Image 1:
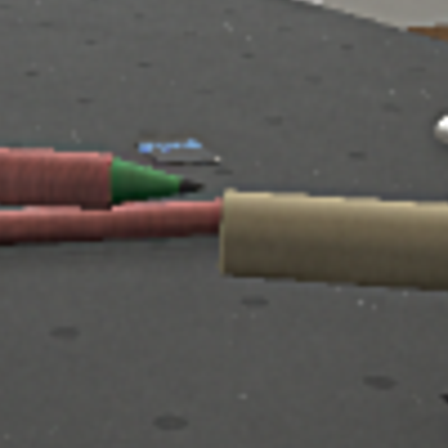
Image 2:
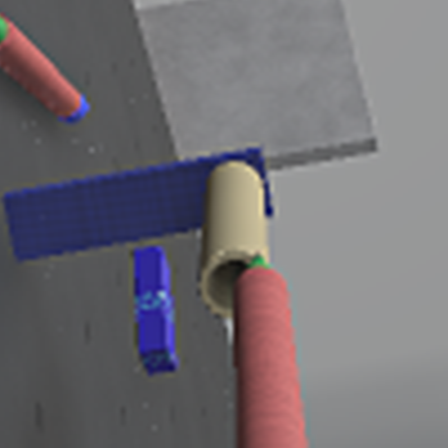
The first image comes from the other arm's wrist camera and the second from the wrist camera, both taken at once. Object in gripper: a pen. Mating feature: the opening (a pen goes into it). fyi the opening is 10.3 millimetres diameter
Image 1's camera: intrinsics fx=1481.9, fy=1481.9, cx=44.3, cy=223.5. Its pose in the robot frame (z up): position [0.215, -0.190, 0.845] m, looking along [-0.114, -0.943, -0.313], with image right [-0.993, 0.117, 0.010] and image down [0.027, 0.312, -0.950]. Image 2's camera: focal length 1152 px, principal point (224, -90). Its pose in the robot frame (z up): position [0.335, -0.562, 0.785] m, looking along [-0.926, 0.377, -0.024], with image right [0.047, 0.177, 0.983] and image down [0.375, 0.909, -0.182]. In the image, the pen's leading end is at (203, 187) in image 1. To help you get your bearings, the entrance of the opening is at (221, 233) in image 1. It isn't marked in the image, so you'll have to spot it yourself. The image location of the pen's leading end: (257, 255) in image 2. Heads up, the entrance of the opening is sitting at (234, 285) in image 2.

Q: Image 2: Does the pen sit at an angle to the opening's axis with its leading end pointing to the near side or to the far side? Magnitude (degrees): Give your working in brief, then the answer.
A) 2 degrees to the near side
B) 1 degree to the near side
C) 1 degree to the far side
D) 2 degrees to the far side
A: Leading end at (257, 255)
50 mm back along its center line: (268, 403)
If it were straight, that would be at (264, 390)
The difference has a component of 13.1 px to the far side
At about 6.67 px/mm, that's 13.1 / 6.67 = 2.0 mm
Its rear end leans asin(2.0 / 50) = 2° that way, so its leading end points to the near side
Answer: A

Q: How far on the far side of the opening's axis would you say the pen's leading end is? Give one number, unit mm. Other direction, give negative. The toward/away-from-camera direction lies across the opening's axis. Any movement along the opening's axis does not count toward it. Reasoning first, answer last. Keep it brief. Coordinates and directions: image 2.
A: Image 2: leading end at (257, 255), opening at (234, 285)
Image 1: leading end at (203, 187), opening at (221, 233)
Let g be the gap along the axis, d the offset away from image 2's camera, and s the offset to the right in image 2
s ≈ 4.5 mm
In image 2 it looks -5.4 mm out along the axis: 0.39 g + 0.92 d - 0.02 s = -5.4
In image 1 it looks 3.5 mm out along the axis: 1.0 g + 0.05 d + 0.02 s = 3.5
Solving: g = 3.8 mm, d = -7.4 mm
Answer: -7.4
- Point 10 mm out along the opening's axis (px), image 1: (160, 229)
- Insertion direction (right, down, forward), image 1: [0.98, 0.07, -0.17]
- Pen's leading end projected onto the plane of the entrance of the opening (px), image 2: (257, 247)
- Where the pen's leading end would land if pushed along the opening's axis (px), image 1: (226, 188)

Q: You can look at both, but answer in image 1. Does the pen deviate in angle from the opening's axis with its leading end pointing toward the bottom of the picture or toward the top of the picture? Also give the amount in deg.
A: 1 degree up
